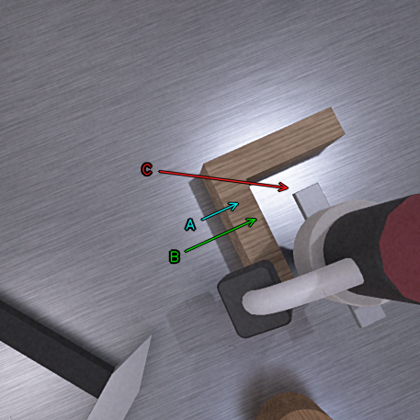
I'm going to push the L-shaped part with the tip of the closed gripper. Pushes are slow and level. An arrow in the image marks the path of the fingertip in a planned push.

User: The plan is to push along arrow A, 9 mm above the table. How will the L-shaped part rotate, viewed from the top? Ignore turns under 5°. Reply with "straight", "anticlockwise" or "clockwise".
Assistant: straight
